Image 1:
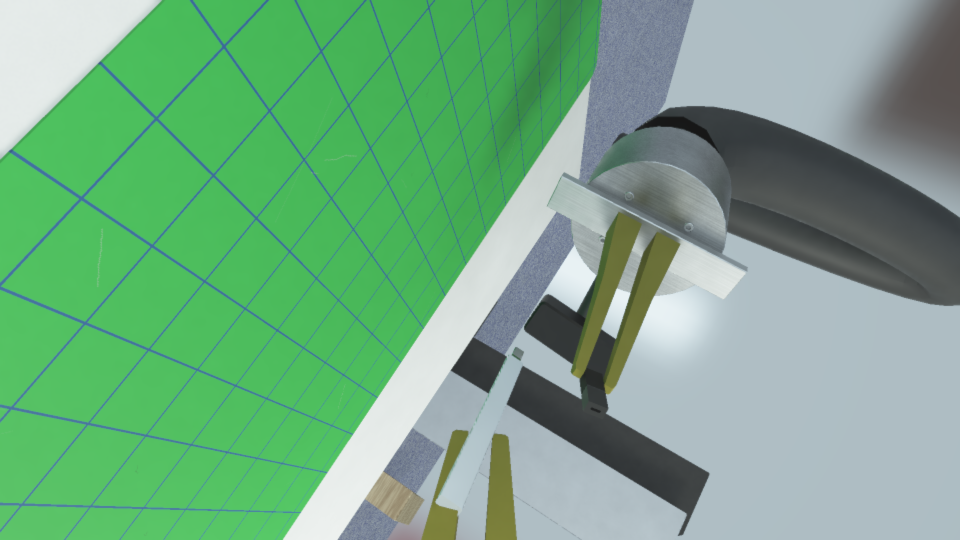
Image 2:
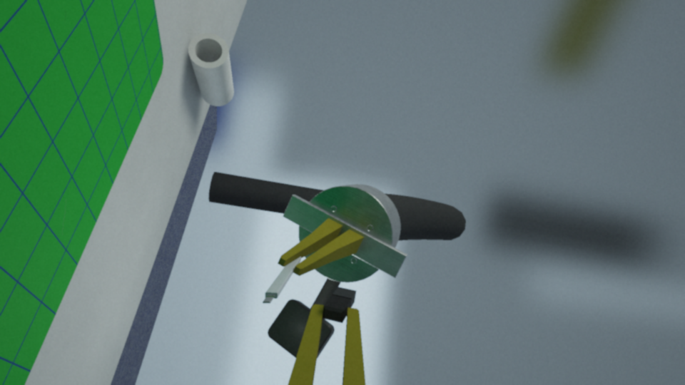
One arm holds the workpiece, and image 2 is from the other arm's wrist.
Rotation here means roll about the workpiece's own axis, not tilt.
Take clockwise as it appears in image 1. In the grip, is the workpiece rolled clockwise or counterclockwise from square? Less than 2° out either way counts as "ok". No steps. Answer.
clockwise
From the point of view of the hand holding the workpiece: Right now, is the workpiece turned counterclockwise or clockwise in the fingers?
clockwise
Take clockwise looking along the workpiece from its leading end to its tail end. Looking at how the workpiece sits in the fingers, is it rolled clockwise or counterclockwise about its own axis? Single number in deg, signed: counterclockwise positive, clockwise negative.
+26
